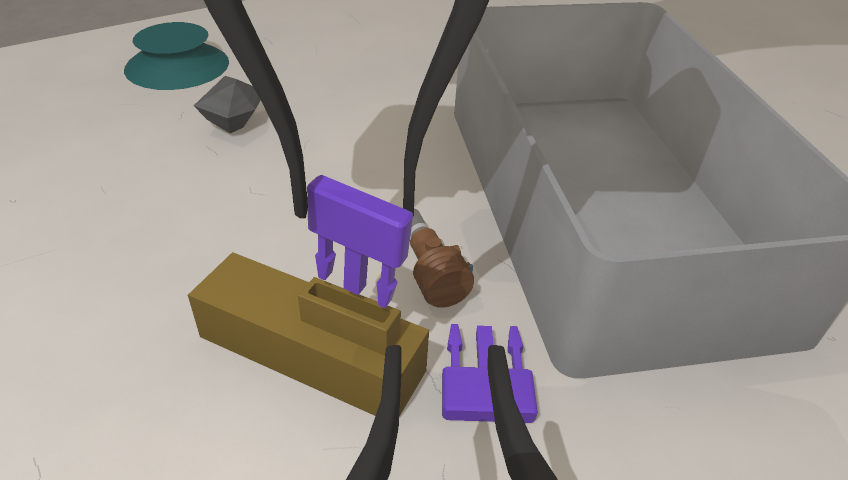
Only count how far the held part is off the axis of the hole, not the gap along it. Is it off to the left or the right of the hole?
right
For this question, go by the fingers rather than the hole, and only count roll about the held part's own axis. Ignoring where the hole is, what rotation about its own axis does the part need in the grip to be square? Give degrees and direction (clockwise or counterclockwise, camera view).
28° counterclockwise
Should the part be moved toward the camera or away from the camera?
toward the camera
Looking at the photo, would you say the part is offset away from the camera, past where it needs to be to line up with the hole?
Yes
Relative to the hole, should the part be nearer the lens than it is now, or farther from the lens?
Nearer
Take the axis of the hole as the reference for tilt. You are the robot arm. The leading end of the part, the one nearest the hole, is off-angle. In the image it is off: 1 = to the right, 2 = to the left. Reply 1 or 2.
2
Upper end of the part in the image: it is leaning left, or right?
right
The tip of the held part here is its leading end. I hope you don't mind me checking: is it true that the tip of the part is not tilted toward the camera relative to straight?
Yes
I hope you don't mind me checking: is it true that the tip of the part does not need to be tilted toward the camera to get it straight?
No
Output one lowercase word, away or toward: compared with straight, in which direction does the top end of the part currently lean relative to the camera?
toward
